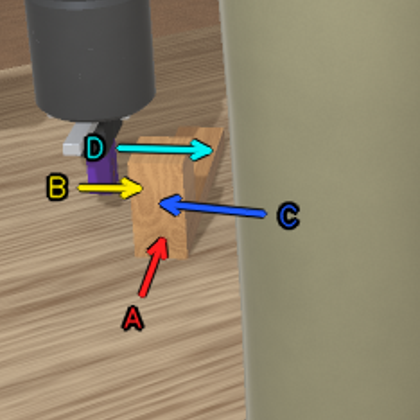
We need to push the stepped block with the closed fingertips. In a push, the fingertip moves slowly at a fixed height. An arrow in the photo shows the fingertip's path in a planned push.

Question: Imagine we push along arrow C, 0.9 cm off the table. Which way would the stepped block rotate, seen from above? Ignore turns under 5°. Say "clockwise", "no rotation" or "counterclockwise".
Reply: clockwise
